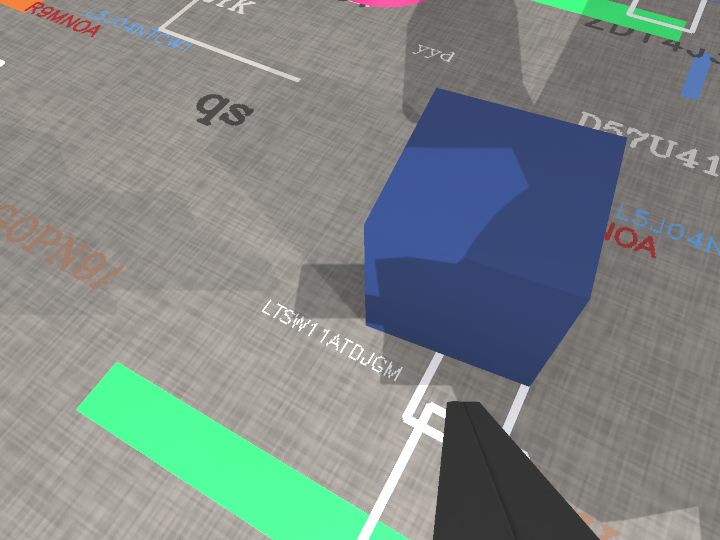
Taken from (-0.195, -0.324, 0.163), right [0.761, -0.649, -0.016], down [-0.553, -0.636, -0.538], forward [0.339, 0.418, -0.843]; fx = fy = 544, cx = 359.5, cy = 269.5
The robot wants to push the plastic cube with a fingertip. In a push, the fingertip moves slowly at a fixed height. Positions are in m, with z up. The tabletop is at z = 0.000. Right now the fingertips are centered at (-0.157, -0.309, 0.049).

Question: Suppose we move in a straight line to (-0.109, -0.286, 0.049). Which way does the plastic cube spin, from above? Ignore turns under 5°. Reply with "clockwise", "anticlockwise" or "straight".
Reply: anticlockwise
